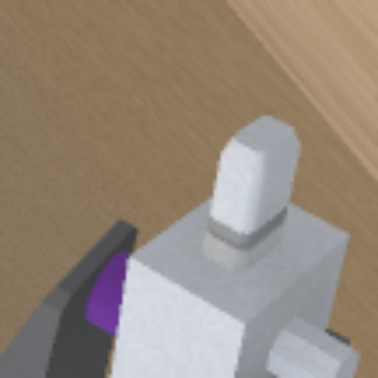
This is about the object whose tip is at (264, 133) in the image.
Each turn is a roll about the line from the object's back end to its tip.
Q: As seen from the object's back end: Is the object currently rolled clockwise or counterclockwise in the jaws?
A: counterclockwise
